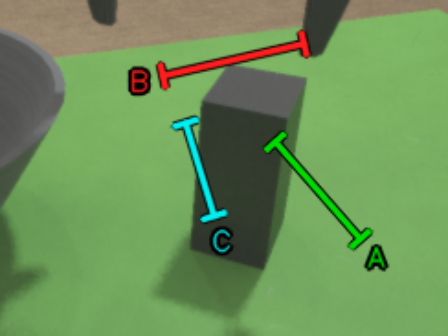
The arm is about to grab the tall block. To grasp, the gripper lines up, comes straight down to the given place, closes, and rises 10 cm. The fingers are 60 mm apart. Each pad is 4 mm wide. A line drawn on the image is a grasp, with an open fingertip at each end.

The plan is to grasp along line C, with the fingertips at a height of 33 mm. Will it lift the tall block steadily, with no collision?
No.
